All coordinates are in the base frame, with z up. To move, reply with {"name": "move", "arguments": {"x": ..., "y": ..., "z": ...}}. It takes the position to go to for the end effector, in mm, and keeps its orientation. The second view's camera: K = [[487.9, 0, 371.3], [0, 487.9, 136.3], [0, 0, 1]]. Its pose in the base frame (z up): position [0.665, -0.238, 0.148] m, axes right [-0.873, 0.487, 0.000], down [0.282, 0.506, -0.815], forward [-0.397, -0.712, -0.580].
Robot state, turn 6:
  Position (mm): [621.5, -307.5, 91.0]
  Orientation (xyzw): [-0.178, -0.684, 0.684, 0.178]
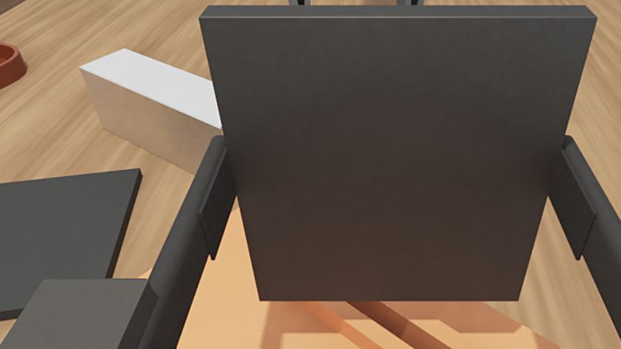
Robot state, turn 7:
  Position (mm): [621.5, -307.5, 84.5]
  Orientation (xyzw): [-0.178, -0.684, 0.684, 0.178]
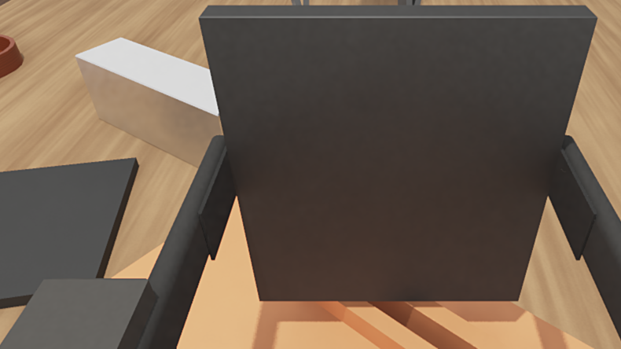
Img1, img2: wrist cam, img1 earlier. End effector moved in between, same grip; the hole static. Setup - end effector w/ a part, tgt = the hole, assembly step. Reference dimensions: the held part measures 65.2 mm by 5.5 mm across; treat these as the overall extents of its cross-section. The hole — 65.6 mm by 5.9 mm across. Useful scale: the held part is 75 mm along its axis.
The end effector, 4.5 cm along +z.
{"name": "move", "arguments": {"x": 621.5, "y": -307.5, "z": 129.5}}

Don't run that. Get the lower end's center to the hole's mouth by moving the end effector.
{"name": "move", "arguments": {"x": 621.8, "y": -306.0, "z": 81.7}}
